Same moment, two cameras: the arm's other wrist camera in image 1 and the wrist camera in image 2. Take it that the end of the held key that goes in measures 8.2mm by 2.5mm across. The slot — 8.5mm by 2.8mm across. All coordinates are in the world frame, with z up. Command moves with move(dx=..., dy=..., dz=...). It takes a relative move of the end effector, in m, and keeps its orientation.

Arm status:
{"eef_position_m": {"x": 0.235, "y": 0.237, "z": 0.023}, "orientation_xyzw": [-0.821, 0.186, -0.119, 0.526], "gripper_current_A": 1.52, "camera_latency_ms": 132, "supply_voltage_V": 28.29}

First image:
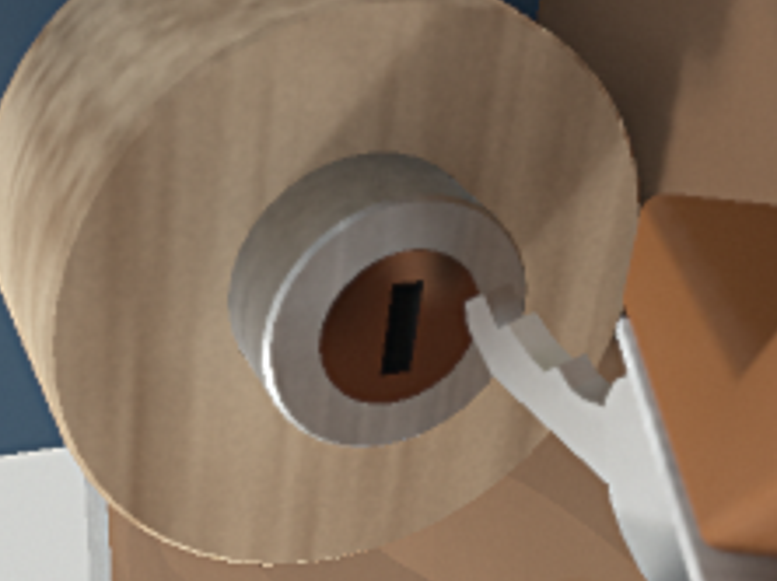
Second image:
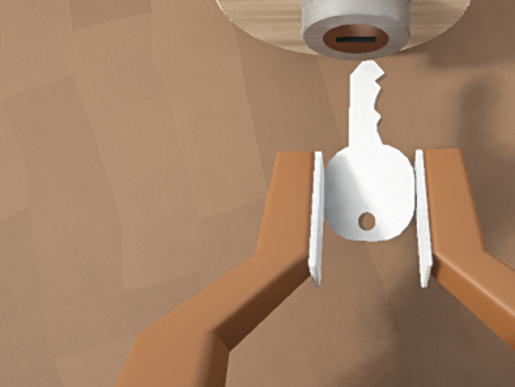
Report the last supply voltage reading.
28.29 V
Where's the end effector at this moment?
{"x": 0.235, "y": 0.237, "z": 0.023}
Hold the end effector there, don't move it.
move(dx=0.000, dy=0.000, dz=0.000)
